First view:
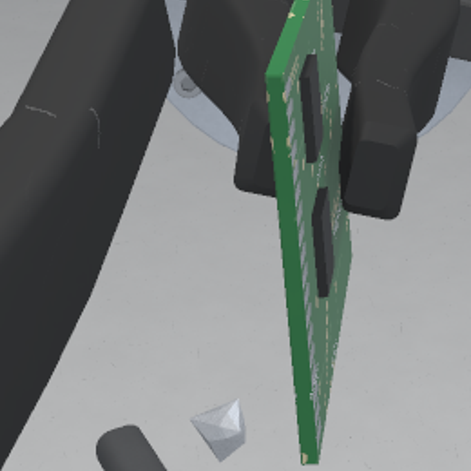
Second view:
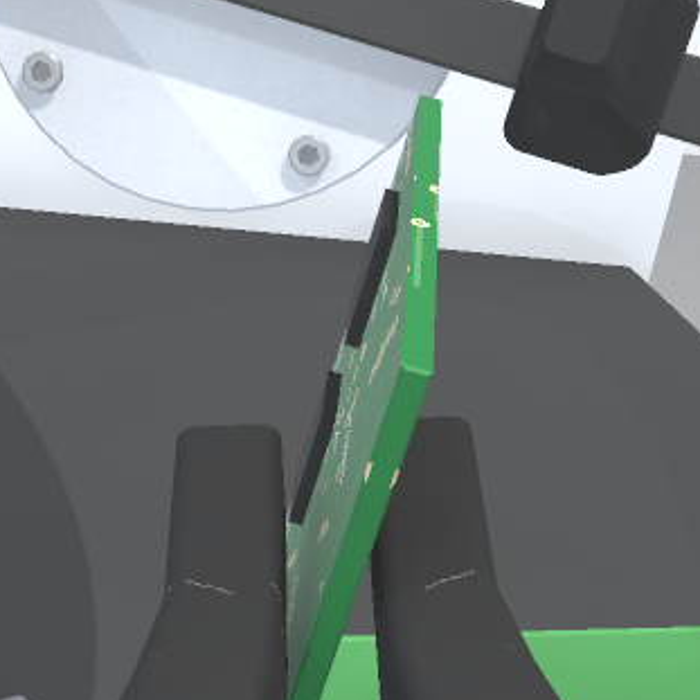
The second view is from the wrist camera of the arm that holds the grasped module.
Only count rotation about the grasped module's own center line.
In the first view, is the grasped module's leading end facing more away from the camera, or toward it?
Toward
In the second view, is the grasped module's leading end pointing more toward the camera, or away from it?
Away
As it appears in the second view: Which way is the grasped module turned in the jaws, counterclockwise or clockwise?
Clockwise
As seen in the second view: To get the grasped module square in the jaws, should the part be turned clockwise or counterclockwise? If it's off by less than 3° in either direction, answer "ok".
Counterclockwise
